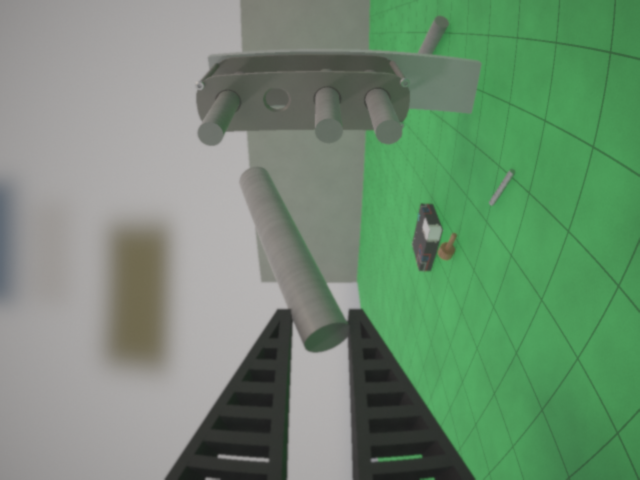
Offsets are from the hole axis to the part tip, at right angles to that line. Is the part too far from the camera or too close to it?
Too far from the camera, by 9 mm.
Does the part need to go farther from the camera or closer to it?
Closer to the camera, by 9 mm.
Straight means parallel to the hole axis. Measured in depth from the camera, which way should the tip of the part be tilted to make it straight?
Toward the camera
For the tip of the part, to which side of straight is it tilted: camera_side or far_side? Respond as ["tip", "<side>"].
["tip", "far_side"]
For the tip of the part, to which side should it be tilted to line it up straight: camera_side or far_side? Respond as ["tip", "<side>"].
["tip", "camera_side"]
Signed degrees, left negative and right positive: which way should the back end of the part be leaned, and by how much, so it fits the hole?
-19.9°
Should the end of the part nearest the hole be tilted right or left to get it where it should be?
right
